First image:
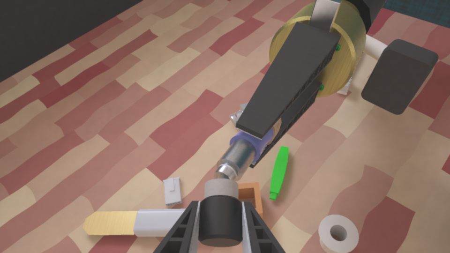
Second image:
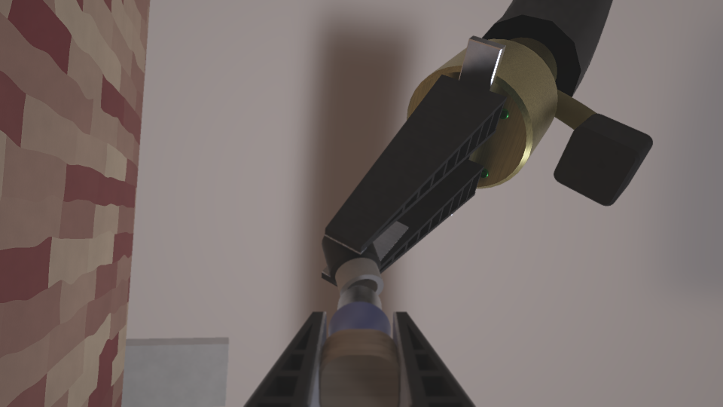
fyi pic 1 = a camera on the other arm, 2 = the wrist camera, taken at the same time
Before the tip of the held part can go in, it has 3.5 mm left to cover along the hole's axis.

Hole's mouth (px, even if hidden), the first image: (221, 185)
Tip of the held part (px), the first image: (222, 179)
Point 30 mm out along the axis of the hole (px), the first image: (222, 127)
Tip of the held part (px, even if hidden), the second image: (359, 298)
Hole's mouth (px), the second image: (362, 289)
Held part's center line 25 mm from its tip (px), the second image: (359, 335)
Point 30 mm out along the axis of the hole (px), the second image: (389, 373)
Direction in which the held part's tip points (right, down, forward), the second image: [0.00, -0.19, 0.98]
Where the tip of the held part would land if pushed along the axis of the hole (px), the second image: (356, 290)
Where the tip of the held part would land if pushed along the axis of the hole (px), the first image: (222, 186)
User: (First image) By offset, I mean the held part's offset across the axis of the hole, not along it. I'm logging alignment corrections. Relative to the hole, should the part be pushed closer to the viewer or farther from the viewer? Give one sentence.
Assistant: It should be pushed closer to the viewer.
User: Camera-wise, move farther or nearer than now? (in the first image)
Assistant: Nearer
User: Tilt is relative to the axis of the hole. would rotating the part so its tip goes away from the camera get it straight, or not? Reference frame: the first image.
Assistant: yes
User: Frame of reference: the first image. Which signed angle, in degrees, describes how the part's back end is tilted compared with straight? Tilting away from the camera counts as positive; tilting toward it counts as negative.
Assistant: +18°
